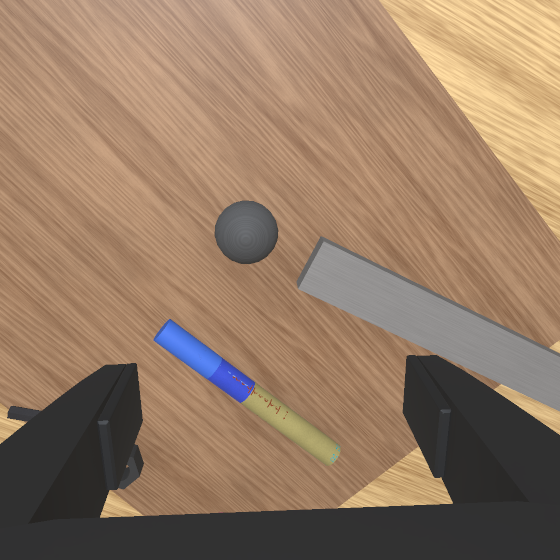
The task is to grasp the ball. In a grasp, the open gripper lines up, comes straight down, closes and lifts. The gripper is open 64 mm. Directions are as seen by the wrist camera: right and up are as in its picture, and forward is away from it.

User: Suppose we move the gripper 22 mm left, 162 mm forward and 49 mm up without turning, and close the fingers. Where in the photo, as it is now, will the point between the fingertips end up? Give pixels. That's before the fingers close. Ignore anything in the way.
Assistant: (236, 239)

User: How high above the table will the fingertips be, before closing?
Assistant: 18 mm

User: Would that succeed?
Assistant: Yes.

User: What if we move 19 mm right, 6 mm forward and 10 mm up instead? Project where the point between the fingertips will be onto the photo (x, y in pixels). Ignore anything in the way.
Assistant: (346, 344)

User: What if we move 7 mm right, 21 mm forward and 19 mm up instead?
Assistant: (299, 304)
